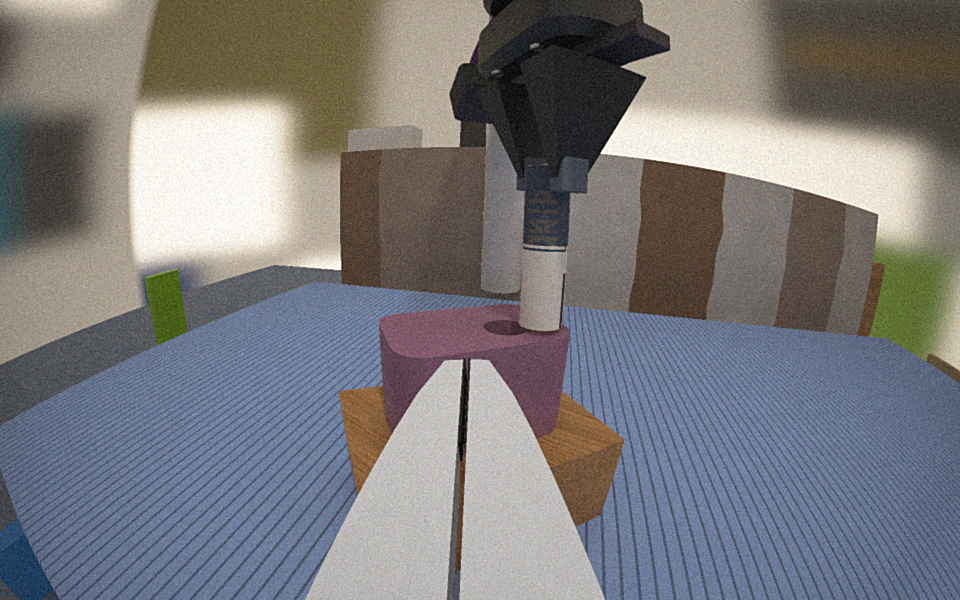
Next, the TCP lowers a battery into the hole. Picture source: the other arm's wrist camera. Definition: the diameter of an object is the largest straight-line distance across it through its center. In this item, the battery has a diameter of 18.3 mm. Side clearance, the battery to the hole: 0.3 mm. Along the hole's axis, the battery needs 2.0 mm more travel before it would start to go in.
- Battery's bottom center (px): x=540, y=324
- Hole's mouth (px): x=505, y=327
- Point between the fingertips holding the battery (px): x=548, y=191
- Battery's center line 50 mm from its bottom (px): x=547, y=204
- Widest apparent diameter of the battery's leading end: 43 px
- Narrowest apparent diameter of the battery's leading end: 13 px

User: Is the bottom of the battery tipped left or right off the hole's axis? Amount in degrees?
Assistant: Right, 1°
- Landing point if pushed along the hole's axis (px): x=539, y=329

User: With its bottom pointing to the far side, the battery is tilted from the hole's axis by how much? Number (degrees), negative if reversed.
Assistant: -2
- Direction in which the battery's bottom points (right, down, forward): [-0.03, 0.97, 0.24]
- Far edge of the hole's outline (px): x=507, y=320

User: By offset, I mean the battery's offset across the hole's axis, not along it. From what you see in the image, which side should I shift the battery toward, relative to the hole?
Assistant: The left

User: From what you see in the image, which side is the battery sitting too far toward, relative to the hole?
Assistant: The right
